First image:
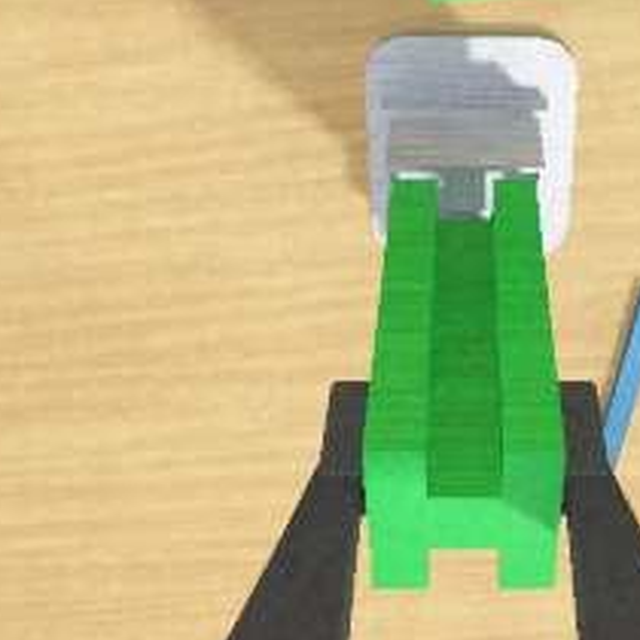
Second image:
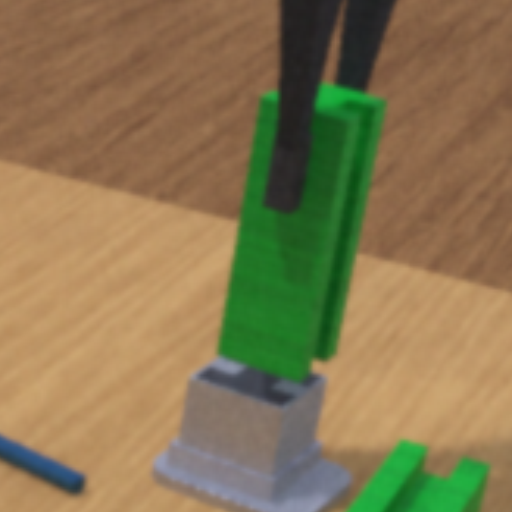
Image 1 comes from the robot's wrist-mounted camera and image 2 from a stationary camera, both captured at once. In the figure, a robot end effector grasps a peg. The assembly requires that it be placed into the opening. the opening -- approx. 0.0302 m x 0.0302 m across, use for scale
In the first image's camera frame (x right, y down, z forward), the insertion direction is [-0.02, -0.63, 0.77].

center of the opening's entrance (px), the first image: [464, 237]
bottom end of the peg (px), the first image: [464, 241]
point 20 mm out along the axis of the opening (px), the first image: [464, 288]
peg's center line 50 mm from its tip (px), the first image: [464, 390]
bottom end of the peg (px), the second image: [276, 354]
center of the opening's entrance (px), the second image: [258, 376]
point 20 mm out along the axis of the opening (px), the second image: [269, 318]
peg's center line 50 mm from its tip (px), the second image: [304, 202]
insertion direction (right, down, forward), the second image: [-0.09, 0.88, 0.48]
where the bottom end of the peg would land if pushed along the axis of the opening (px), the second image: [271, 381]
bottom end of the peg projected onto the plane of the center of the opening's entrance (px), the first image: [464, 219]

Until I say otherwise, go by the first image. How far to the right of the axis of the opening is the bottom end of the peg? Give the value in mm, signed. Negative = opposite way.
-0.1

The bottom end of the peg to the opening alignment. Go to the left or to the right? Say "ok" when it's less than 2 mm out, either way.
ok

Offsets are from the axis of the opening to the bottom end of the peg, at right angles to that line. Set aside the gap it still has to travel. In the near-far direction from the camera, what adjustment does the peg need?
Move it farther from the camera.

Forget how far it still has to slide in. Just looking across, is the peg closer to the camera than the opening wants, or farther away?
closer

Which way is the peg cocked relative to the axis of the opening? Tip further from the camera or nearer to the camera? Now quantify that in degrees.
0°

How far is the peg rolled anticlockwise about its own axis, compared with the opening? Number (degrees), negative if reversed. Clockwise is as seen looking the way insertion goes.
0

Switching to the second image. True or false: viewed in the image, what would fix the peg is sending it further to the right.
False

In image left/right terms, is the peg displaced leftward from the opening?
No
